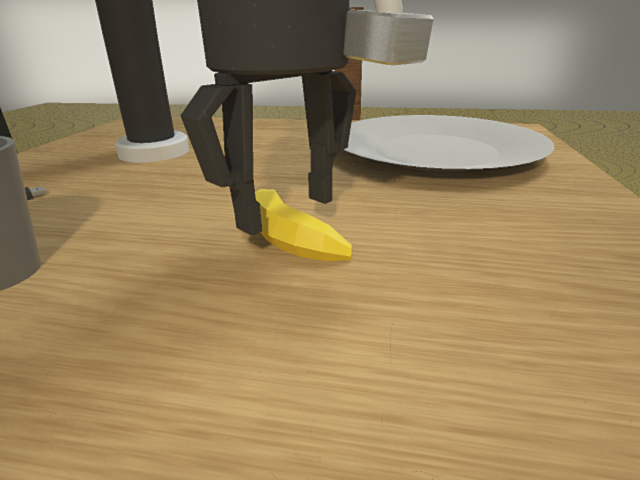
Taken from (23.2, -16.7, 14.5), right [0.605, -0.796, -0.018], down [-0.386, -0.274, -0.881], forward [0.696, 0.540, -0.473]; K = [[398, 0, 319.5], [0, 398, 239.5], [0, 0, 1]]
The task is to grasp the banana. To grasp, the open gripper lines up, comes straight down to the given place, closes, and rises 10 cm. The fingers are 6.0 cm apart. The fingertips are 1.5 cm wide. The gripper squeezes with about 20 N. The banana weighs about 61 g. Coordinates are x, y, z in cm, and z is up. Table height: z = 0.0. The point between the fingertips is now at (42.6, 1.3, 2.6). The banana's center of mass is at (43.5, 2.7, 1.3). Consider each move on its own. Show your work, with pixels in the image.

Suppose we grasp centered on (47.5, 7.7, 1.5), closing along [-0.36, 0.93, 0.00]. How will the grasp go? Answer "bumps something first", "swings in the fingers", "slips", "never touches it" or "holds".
Open fingertips: (240, 187) and (301, 193)
Their height above the table: 1.5 cm
Way in: clear.
The fingers overlap it by 0.1 cm from their tips.
They meet a corner or a slope.
That's too steep for friction to hold.
Answer: slips

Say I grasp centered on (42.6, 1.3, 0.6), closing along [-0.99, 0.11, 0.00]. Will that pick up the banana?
Open fingertips: (257, 252) and (317, 224)
Their height above the table: 0.6 cm
Way in: clear.
The fingers overlap it by 2.1 cm from their tips.
Width at the pads: 3.2 cm
Once gripped, the pads press on it head-on.
Weight: about 61 g
Center of mass: (282, 220), 1.8 cm horizontally from the middle of where it's gripped
The pads can hold that.
Answer: Yes.

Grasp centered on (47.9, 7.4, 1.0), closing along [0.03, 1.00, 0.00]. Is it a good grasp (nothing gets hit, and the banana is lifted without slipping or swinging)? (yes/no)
Open fingertips: (254, 187) and (301, 201)
Their height above the table: 1.0 cm
Way in: clear.
The fingers overlap it by 0.5 cm from their tips.
They meet a corner or a slope.
That's too steep for friction to hold.
Answer: no

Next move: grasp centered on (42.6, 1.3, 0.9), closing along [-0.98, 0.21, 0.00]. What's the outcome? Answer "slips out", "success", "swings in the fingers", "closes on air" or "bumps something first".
Open fingertips: (253, 248) and (318, 222)
Their height above the table: 0.9 cm
Way in: clear.
The fingers overlap it by 1.9 cm from their tips.
Width at the pads: 3.2 cm
Once gripped, the pads press on it about 5° from head-on.
Weight: about 61 g
Center of mass: (282, 220), 1.7 cm horizontally from the middle of where it's gripped
The pads can hold that.
Answer: success
